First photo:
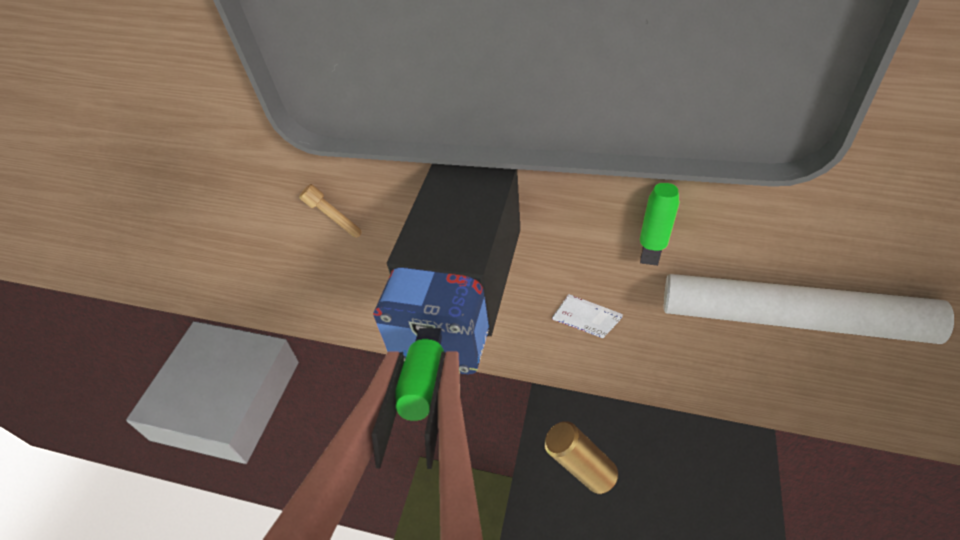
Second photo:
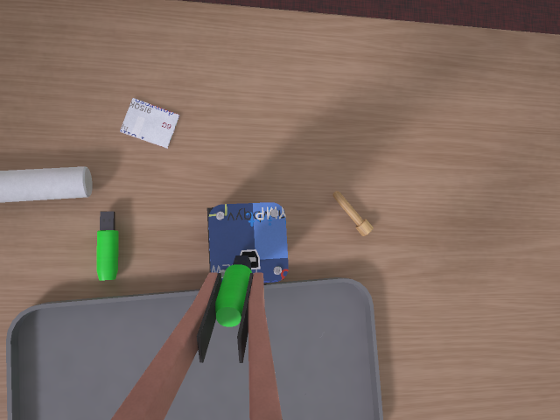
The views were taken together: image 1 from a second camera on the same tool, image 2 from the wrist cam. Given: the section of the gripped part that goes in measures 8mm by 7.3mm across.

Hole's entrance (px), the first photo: (423, 330)
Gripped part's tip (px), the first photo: (430, 336)
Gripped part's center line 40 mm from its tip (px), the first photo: (414, 402)
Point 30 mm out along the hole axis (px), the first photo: (397, 404)
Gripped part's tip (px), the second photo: (242, 262)
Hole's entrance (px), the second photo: (249, 259)
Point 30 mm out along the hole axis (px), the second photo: (256, 261)
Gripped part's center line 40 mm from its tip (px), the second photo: (229, 313)
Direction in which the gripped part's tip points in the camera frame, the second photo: [0.04, -0.38, 0.92]
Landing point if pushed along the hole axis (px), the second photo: (241, 261)
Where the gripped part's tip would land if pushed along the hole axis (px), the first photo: (432, 330)
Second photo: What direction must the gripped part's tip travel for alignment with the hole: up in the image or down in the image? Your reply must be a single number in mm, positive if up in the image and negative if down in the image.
1.0
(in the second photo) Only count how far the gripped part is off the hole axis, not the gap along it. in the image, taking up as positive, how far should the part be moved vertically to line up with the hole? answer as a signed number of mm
+1.0 mm
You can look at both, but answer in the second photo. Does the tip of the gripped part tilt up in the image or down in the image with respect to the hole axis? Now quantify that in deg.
Up, 28°
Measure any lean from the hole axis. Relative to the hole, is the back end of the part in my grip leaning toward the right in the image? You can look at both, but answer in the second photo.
No
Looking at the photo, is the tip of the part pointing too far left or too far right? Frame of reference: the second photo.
It's pointing too far right.
